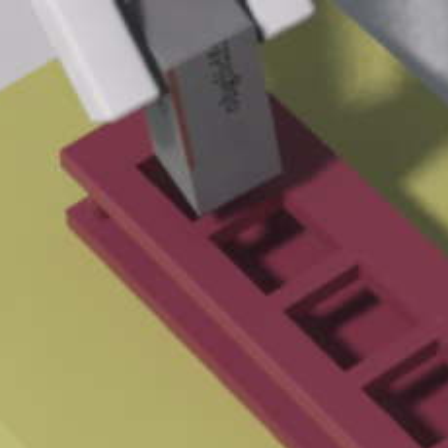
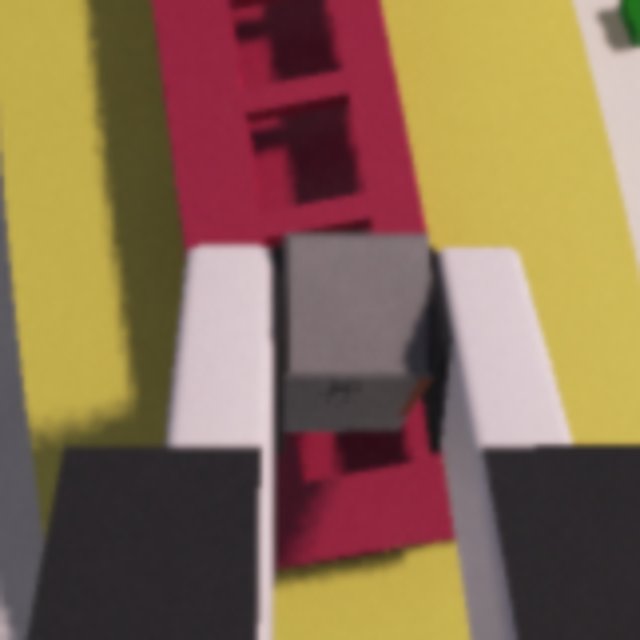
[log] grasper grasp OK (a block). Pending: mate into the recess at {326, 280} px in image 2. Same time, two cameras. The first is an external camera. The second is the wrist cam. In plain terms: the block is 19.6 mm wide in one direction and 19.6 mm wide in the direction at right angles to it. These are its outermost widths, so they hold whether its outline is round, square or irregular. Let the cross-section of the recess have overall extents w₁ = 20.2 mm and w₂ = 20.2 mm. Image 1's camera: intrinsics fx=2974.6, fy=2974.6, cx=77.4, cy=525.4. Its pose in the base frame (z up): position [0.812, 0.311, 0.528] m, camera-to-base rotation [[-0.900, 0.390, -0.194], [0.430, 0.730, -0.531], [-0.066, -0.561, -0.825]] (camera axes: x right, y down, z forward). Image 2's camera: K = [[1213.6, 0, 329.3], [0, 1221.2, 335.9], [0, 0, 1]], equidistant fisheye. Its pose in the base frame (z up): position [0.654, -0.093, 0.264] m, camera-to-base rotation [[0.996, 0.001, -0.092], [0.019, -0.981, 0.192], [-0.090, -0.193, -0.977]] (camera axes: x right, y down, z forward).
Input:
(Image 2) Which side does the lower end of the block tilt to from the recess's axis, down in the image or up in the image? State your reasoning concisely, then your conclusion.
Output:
Lower end at [340, 375]
30 mm back along its center line: [350, 336]
If it were straight, that would be at [323, 341]
The difference has a component of 5.3 px up in the image
At about 6.67 px/mm, that's 5.3 / 6.67 = 0.8 mm
Its top leans asin(0.8 / 30) = 2° that way, so its lower end points down in the image
=> down

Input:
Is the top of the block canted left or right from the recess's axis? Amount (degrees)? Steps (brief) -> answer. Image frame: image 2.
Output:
Lower end at [340, 375]
30 mm back along its center line: [350, 336]
If it were straight, that would be at [323, 341]
The difference has a component of 26.1 px right
At about 6.73 px/mm, that's 26.1 / 6.73 = 3.9 mm
Its top leans asin(3.9 / 30) = 7° that way, so its lower end points left
=> right, 7°

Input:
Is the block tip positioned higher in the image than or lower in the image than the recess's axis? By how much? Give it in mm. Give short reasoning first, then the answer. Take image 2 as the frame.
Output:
Lower end at [340, 375], recess at [326, 280]
Gap along the axis ≈ 7.6 mm
Pushed straight in, it lands at [343, 382]
Its miss has a component of 101.9 px down in the image
Scale that way ≈ 5.48 px/mm
Offset = 101.9 / 5.48 = 18.6 mm
=> lower, 18.6 mm

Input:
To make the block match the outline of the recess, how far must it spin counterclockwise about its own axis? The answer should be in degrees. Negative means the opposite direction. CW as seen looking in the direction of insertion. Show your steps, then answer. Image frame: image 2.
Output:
Across its lower end, its midline runs from [287, 374] to [392, 375]
Matched to the recess, that would run from [288, 383] to [391, 366]
So it's rolled about 9° clockwise
=> 9

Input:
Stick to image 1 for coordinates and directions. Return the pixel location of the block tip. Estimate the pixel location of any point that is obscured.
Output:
[218, 164]

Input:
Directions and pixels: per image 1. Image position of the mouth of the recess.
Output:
[275, 242]

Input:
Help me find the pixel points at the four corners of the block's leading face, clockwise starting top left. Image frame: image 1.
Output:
[159, 155], [235, 115], [277, 173], [201, 214]

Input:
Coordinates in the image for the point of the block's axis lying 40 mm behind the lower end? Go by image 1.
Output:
[192, 44]

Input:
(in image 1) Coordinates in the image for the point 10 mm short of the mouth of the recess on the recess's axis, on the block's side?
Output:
[274, 210]

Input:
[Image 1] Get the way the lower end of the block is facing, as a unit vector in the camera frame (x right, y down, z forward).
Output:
[0.17, 0.49, 0.86]

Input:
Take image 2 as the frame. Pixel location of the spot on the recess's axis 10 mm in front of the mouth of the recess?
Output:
[321, 266]

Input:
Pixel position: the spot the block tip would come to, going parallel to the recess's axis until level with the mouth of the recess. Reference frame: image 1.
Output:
[219, 188]

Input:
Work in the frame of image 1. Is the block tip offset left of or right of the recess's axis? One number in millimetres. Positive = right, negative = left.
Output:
-11.3

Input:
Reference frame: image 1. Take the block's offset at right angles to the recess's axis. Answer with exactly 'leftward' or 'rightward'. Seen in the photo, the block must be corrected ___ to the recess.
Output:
rightward
